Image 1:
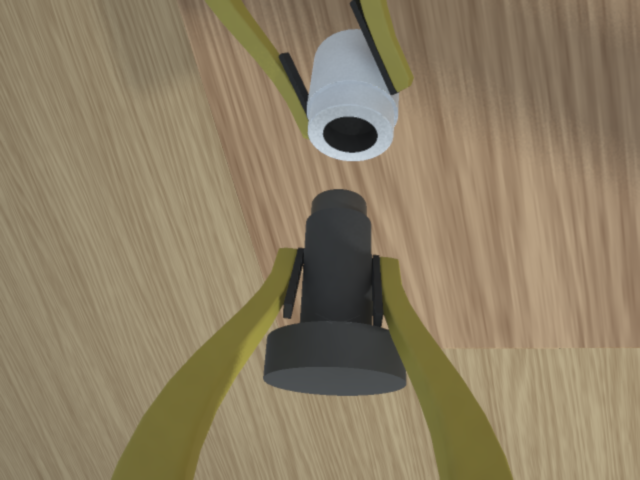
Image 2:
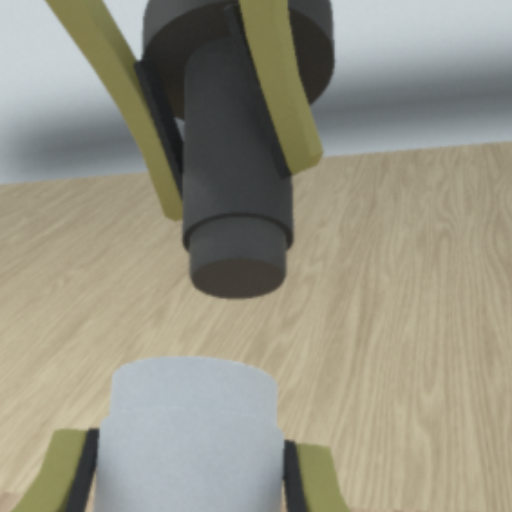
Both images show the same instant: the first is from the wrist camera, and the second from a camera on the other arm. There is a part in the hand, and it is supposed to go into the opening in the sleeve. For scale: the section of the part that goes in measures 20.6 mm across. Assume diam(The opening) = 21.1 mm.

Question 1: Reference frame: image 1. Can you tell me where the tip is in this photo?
(339, 203)

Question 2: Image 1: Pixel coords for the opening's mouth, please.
(350, 135)

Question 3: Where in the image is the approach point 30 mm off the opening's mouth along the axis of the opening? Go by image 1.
(344, 202)

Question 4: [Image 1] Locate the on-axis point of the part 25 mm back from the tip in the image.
(337, 264)

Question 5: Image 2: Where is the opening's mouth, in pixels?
(194, 382)

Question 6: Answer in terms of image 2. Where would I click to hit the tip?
(237, 279)

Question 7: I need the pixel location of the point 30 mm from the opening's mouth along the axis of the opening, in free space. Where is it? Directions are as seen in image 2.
(203, 244)

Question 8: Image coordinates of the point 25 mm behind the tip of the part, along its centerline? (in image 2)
(237, 176)

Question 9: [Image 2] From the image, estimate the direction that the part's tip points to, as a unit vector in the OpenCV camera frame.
[-0.03, 0.95, -0.31]

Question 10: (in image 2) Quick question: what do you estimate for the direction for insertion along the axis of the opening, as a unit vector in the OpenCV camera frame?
[-0.07, 0.96, -0.27]

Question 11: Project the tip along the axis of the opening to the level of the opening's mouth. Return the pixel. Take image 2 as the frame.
(232, 392)

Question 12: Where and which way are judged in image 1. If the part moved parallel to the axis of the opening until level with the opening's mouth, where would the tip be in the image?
(344, 150)

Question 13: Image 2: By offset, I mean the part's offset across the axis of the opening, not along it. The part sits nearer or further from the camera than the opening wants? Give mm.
Further, 5.7 mm.

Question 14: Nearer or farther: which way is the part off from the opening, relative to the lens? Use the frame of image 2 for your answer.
Farther

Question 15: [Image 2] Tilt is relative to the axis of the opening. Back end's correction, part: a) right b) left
a

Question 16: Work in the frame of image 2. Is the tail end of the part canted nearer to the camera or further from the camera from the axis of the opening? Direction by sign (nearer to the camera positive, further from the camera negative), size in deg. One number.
-2
